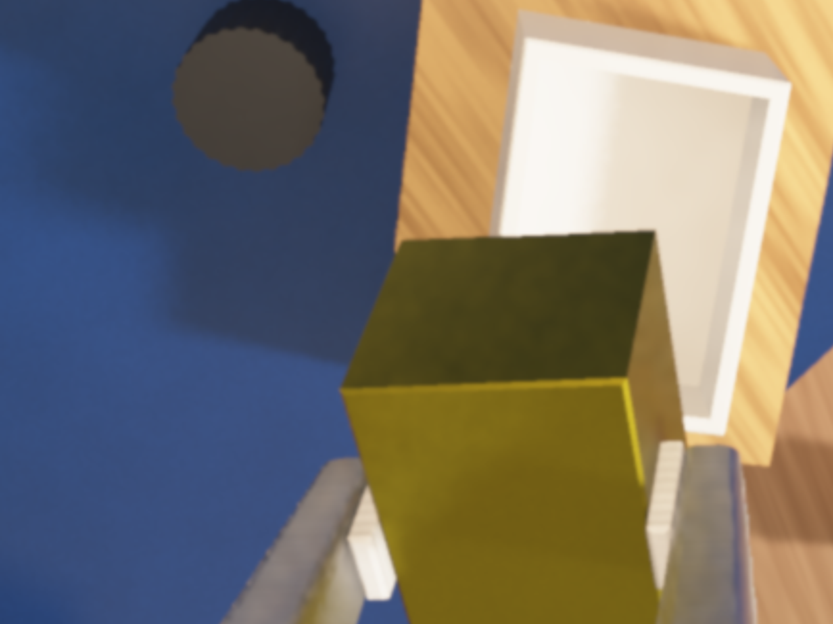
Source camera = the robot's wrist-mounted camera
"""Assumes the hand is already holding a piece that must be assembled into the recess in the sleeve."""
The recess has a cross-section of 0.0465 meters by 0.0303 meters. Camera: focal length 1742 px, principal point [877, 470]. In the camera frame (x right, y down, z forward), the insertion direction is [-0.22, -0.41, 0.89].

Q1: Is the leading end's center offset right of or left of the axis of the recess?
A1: Left
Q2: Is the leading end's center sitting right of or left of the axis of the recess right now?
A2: Left
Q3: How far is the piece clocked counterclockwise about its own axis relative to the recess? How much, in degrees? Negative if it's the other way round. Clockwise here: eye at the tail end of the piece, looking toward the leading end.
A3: 17
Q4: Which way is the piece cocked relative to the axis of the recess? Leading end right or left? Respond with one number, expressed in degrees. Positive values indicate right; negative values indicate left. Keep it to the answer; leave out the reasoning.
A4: 14
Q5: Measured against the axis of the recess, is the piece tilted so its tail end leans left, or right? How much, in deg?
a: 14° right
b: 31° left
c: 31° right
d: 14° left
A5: d
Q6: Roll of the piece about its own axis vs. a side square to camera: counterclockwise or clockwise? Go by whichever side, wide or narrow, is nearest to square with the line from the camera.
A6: Counterclockwise
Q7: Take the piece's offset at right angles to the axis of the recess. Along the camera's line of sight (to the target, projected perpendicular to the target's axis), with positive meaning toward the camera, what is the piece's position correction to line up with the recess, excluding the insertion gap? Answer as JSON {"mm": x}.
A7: {"mm": 2.4}
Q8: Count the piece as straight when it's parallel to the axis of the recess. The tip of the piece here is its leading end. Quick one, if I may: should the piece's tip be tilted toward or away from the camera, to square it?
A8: Away
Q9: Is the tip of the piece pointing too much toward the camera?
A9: Yes
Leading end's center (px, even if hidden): [561, 397]
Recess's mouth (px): [630, 249]
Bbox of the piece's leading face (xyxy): [407, 230, 698, 542]
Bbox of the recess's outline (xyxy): [494, 59, 770, 419]
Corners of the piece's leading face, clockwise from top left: [407, 240], [653, 230], [698, 534], [482, 542]
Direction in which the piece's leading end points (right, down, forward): [0.00, -0.62, 0.78]
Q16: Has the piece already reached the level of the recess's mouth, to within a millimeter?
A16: No
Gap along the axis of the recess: 40.8 mm
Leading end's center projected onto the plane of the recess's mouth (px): [543, 285]
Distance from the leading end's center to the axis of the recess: 12.6 mm
